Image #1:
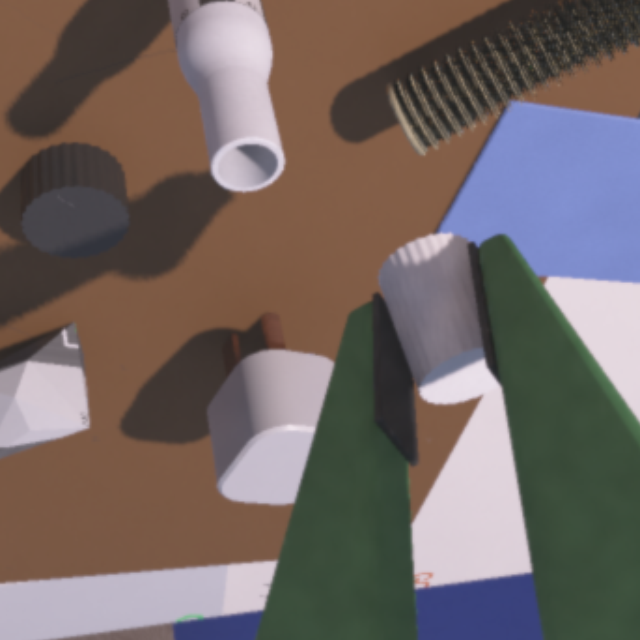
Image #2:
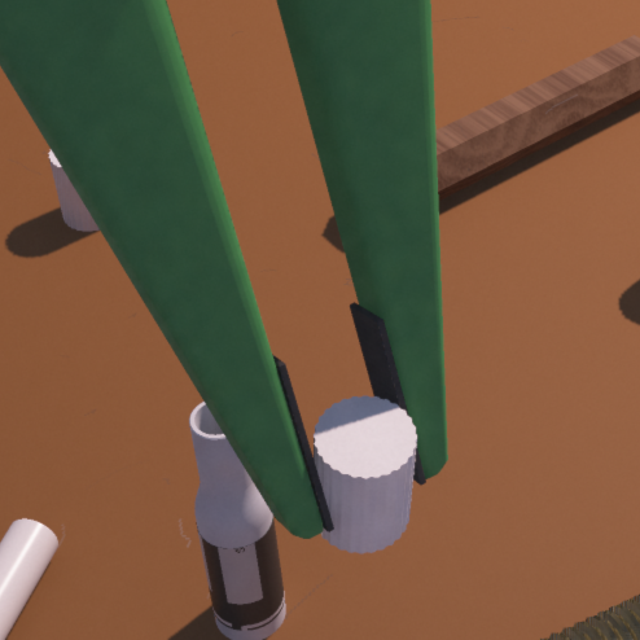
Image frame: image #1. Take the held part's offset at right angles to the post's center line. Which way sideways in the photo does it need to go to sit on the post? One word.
left
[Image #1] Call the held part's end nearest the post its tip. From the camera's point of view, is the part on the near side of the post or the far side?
The far side.
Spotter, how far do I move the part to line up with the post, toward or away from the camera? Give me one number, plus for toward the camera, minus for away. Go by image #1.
+28.6 mm
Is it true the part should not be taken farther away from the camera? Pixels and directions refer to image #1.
Yes
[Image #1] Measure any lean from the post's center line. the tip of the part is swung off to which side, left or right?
left
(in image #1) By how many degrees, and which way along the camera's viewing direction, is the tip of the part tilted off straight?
6° toward the camera
